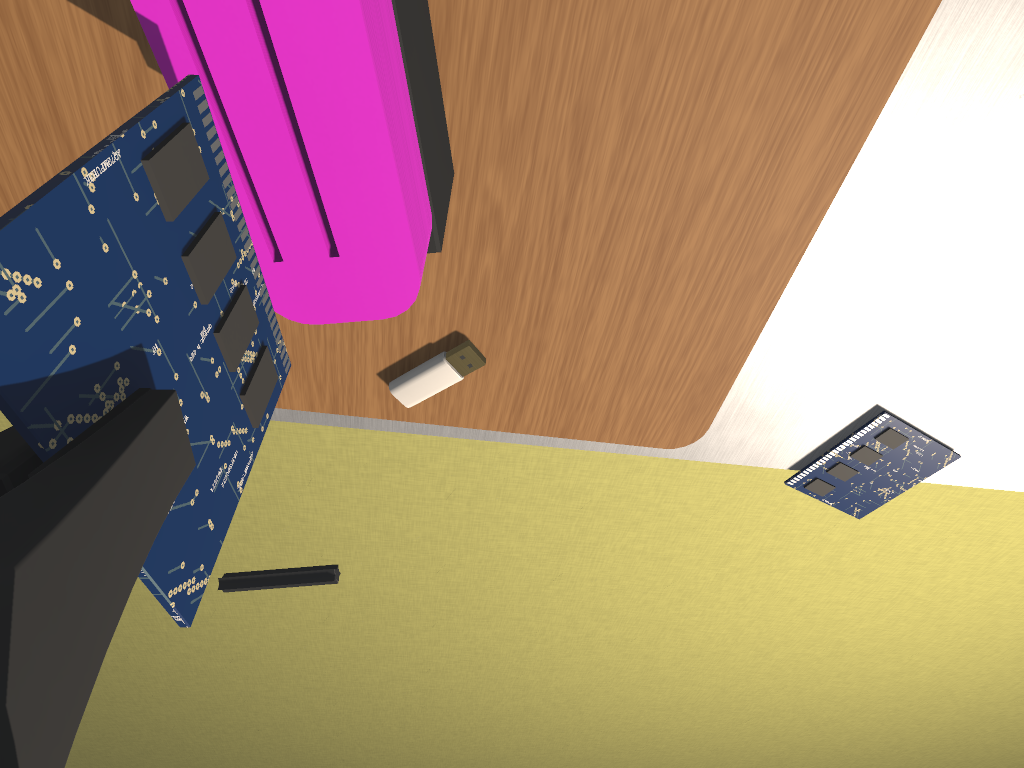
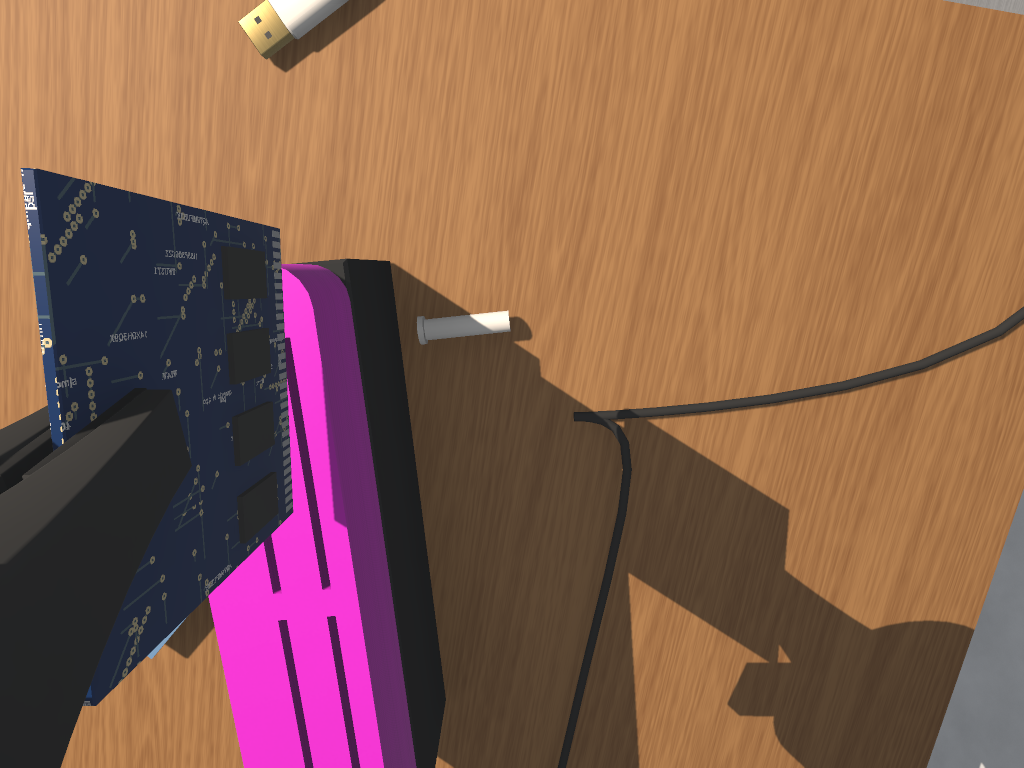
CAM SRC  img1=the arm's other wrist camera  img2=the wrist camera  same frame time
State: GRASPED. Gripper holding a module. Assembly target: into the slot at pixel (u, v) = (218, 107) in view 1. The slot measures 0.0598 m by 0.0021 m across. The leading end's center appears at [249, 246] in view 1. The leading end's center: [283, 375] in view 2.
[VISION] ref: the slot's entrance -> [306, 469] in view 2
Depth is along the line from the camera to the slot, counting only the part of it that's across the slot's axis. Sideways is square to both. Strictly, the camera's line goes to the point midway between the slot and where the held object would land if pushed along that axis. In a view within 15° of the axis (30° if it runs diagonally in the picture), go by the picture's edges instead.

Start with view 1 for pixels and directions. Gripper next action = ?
Twist the module 5.9° anticlockwise, as seen from its back end. Move the module 18 mm to the left and 14 mm nearer to the camera. Then push it straight in.
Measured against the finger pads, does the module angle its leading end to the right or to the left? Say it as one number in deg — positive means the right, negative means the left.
-1.5
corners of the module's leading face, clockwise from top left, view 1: [190, 80], [201, 81], [290, 361], [283, 361]
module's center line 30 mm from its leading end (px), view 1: [189, 346]
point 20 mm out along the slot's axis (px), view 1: [167, 148]
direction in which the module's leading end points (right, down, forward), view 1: [-0.03, -0.68, 0.73]
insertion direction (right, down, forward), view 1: [-0.01, -0.65, 0.76]
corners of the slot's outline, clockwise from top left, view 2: [280, 340], [290, 339], [330, 587], [322, 588]
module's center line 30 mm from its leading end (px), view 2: [206, 403]
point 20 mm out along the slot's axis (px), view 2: [271, 504]
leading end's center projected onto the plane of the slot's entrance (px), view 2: [295, 370]
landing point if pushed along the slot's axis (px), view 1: [260, 229]
